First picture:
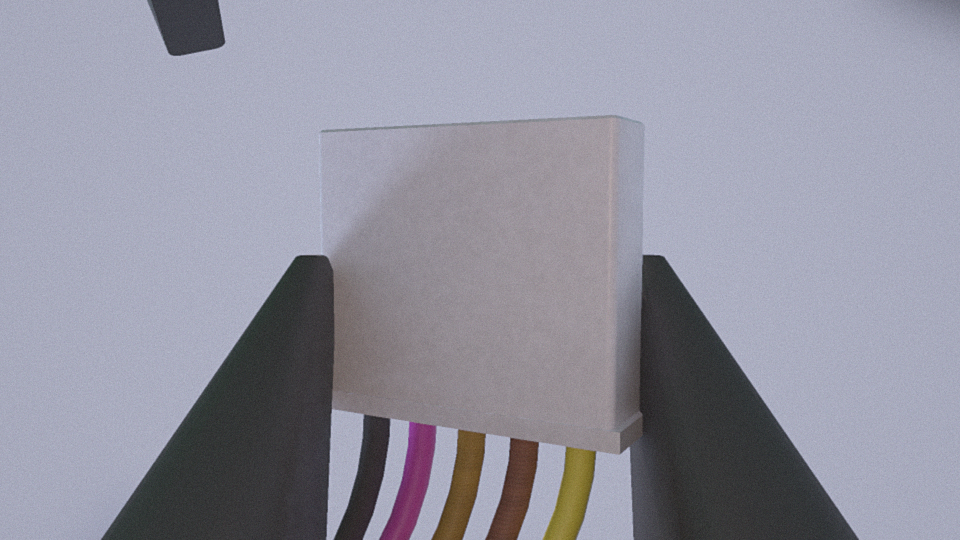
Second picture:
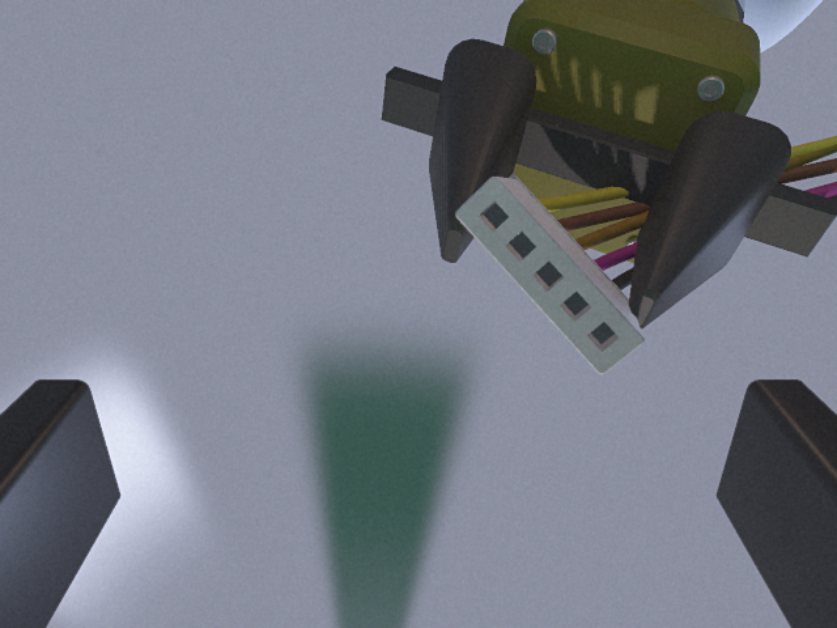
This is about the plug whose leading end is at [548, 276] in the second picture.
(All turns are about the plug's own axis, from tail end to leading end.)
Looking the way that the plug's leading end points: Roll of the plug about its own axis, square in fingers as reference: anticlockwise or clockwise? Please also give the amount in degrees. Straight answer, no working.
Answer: 29 degrees anticlockwise

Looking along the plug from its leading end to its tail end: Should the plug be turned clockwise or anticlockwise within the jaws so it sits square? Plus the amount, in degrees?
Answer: 29 degrees anticlockwise

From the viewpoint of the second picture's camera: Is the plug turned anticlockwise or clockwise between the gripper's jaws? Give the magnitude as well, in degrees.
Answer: 29 degrees clockwise

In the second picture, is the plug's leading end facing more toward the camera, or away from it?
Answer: Toward
